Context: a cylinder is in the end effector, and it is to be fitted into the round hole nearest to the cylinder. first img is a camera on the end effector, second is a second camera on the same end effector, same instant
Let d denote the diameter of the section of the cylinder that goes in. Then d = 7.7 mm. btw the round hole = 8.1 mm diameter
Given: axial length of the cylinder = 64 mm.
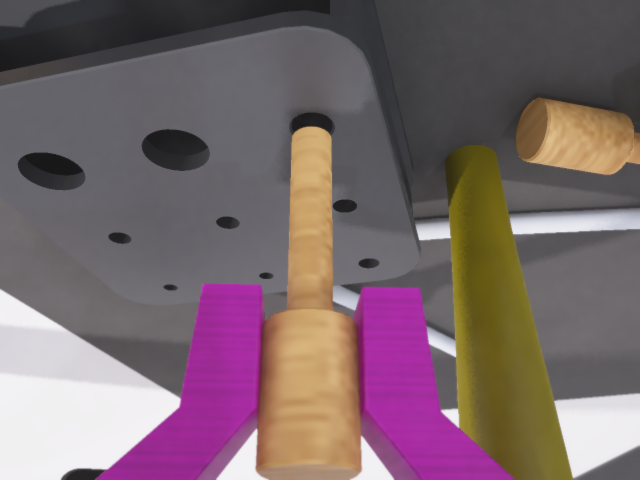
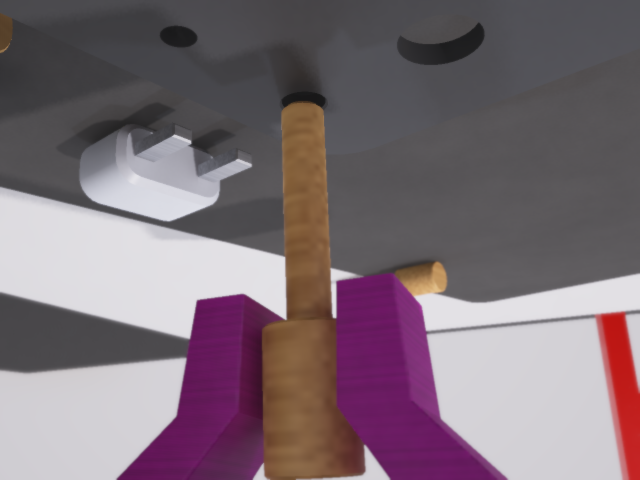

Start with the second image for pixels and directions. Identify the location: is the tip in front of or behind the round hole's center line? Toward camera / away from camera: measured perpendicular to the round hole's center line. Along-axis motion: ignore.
In front
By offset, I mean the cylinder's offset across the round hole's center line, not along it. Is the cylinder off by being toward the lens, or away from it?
Toward the lens, 0.8 mm.
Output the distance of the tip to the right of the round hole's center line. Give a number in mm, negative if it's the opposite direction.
-0.3
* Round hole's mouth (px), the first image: (311, 127)
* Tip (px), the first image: (311, 136)
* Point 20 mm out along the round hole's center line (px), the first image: (311, 213)
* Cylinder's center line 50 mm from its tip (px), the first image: (309, 384)
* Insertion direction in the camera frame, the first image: [0.00, -0.86, 0.51]
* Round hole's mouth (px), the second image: (303, 104)
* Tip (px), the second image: (302, 108)
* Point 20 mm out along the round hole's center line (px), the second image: (307, 205)
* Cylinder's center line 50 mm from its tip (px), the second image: (311, 387)
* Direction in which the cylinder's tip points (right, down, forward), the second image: [-0.04, -0.95, 0.30]
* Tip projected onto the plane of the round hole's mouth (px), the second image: (302, 102)
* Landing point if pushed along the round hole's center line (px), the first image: (311, 130)
